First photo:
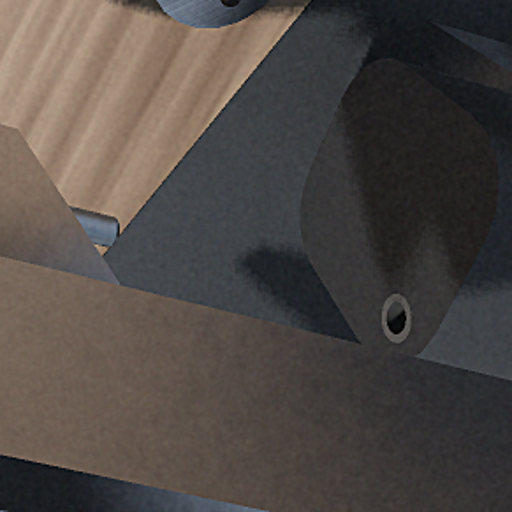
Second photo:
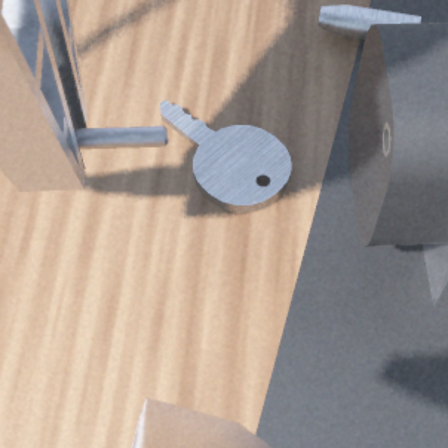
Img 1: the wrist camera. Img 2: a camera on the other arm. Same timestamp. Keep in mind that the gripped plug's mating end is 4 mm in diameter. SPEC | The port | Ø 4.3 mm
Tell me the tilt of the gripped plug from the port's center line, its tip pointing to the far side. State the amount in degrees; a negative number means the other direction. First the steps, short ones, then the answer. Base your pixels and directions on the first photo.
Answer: Tip at [116, 233]
10 mm back along its center line: [45, 215]
If it were straight, that would be at [45, 215]
The difference has a component of 0.0 px to the far side
At about 1.64 px/mm, that's 0.0 / 1.64 = 0.0 mm
Its rear end leans asin(0.0 / 10) = 0° that way
Answer: 0

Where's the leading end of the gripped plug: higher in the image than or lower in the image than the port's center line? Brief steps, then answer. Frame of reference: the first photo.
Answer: Tip at [116, 233], port at [396, 318]
Gap along the axis ≈ 43.0 mm
Pushed straight in, it lands at [403, 302]
Its miss has a component of 16.6 px toward the top of the picture
Scale that way ≈ 7.47 px/mm
Offset = 16.6 / 7.47 = 2.2 mm
Answer: Higher

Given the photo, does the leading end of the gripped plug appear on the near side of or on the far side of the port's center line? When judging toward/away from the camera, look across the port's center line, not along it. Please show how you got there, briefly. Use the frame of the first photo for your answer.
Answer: The first photo: tip at [116, 233], port at [396, 318]
The second photo: tip at [167, 136], port at [386, 139]
Let g be the gap along the axis, d the offset away from the first photo's camera, and s the offset downward in the first photo
s ≈ -2.2 mm
In the first photo it looks 34.2 mm out along the axis: 0.81 g + 0.58 d + 0.01 s = 34.2
In the second photo it looks -2.0 mm across the axis (down is positive): 0.94 d + 0.33 s = -2.0
Solving: g = 43.2 mm, d = -1.4 mm
Answer: Near side
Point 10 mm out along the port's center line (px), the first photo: [332, 302]
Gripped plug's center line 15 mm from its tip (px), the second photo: [90, 138]
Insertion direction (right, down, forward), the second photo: [1.00, -0.04, 0.03]
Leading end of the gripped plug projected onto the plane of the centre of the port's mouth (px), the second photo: [384, 129]
